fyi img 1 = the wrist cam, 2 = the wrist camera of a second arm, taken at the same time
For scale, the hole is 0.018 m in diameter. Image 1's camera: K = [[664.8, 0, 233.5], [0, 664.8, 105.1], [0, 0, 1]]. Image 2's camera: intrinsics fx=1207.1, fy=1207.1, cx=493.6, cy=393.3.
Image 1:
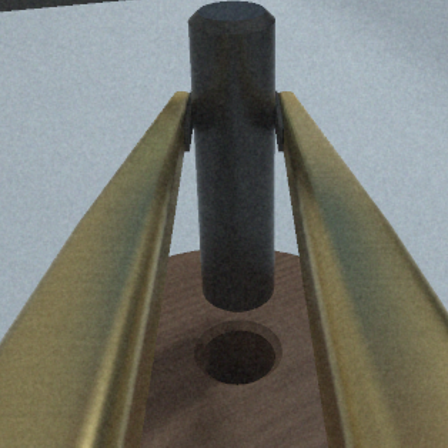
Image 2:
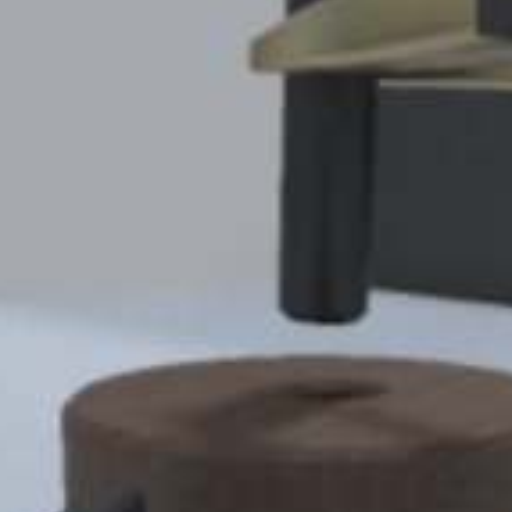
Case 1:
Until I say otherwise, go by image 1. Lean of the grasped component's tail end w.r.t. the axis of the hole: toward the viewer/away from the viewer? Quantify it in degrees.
toward, 2 degrees

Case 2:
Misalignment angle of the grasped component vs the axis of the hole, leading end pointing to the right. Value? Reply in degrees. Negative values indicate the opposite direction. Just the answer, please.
-1

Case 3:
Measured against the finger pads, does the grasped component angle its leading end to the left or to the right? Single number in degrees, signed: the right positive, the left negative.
1

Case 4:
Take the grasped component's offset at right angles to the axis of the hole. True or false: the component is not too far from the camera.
False
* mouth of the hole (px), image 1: (238, 350)
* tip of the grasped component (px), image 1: (238, 292)
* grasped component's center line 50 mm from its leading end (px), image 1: (233, 108)
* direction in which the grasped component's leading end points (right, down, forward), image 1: [0.02, 0.91, 0.42]
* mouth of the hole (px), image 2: (334, 389)
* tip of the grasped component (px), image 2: (322, 319)
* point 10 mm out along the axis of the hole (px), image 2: (334, 337)
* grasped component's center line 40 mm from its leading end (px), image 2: (329, 106)
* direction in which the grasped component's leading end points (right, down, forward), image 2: [-0.06, 0.98, 0.20]
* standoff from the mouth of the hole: 12.6 mm
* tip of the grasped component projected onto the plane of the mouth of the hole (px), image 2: (322, 384)
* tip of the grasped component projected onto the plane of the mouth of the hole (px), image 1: (240, 333)
